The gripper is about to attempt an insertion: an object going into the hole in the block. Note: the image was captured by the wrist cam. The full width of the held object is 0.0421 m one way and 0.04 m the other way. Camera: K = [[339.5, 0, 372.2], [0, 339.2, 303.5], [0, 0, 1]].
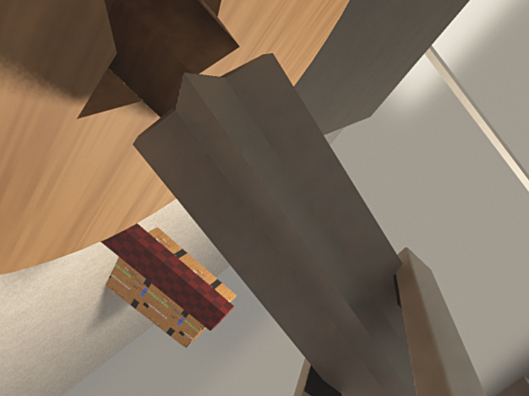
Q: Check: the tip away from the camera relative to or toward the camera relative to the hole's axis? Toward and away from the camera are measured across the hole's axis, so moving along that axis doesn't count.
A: away

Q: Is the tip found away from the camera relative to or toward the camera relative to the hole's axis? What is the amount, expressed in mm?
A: away, 6.8 mm

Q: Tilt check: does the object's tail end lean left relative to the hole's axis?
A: yes

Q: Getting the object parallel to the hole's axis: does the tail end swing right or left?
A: right

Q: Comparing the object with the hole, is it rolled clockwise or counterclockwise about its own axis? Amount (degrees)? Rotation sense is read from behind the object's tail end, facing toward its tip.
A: clockwise, 4°

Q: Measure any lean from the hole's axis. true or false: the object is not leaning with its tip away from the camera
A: true

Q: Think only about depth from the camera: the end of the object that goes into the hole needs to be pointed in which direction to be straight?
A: Away from the camera

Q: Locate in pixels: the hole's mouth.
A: [171, 50]

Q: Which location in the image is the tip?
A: [207, 102]

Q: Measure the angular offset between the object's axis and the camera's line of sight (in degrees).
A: 71°

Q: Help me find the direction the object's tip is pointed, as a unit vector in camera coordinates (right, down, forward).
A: [-0.53, -0.79, -0.31]

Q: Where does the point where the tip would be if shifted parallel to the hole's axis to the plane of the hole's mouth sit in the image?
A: [176, 71]
